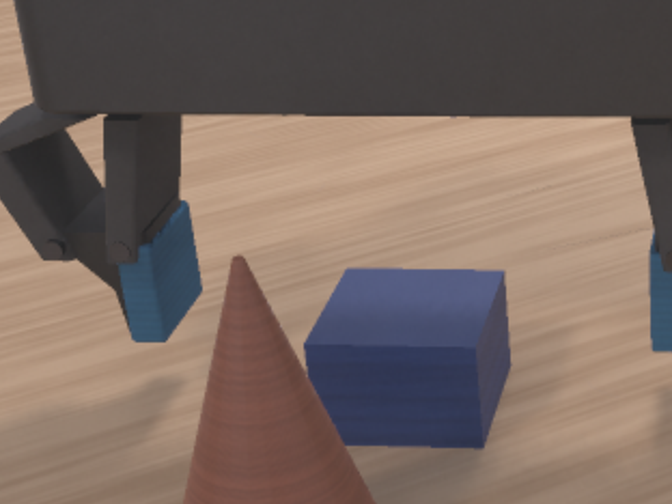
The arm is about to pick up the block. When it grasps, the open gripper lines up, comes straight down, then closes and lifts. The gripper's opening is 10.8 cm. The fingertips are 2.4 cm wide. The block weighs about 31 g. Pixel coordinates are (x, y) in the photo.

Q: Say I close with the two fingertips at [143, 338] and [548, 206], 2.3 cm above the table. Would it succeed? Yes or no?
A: No
